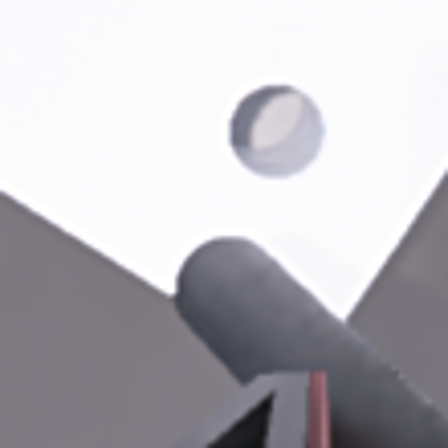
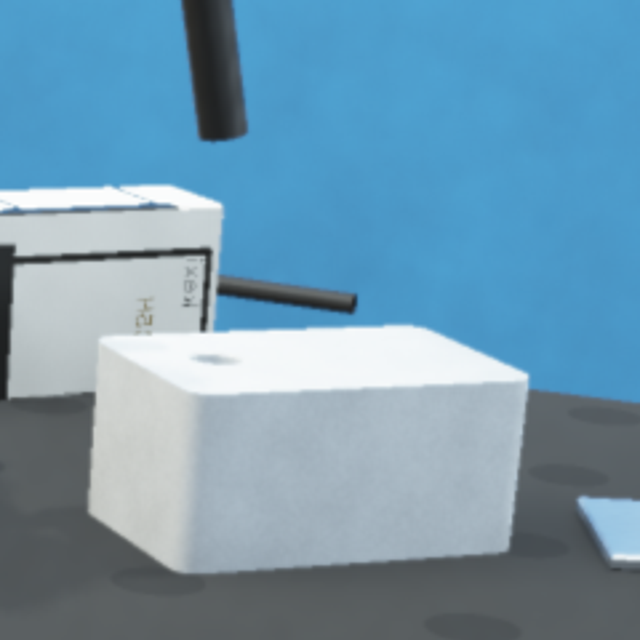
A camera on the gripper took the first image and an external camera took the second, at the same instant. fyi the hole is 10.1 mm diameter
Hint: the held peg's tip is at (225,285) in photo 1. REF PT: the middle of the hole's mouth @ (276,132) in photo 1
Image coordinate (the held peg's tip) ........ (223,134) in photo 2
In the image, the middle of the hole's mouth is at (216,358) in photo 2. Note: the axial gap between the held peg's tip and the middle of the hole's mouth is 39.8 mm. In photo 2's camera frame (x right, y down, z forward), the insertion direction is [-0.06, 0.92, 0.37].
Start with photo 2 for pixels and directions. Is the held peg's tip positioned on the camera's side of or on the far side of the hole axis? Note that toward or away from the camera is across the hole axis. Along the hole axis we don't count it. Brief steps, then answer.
Tip at (223,134), hole at (216,358)
Gap along the axis ≈ 39.8 mm
Pushed straight in, it lands at (207,344)
Its miss has a component of 13.3 px away from the camera
Scale that way ≈ 1.16 px/mm
Offset = 13.3 / 1.16 = 11.5 mm
Answer: far side

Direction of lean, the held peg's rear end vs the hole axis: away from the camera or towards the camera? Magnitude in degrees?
towards, 8°

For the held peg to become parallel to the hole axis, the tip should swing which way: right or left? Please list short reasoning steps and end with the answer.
Tip at (223,134)
20 mm back along its center line: (210,27)
If it were straight, that would be at (231,24)
The difference has a component of 21.3 px left
At about 5.44 px/mm, that's 21.3 / 5.44 = 3.9 mm
Its rear end leans asin(3.9 / 20) = 11° that way, so its tip points right
Answer: left

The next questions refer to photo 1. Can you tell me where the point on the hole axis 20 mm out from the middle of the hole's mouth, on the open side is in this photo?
(301,164)

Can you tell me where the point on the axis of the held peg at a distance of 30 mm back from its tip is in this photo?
(343,405)

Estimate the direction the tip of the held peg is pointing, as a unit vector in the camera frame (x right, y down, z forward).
[-0.42, -0.27, 0.87]

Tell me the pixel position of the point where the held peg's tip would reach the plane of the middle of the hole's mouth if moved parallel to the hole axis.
(188,203)

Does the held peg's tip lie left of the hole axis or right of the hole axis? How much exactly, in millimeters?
left, 9.2 mm

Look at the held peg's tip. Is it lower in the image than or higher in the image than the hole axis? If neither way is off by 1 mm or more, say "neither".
lower

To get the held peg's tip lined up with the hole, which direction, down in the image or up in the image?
up
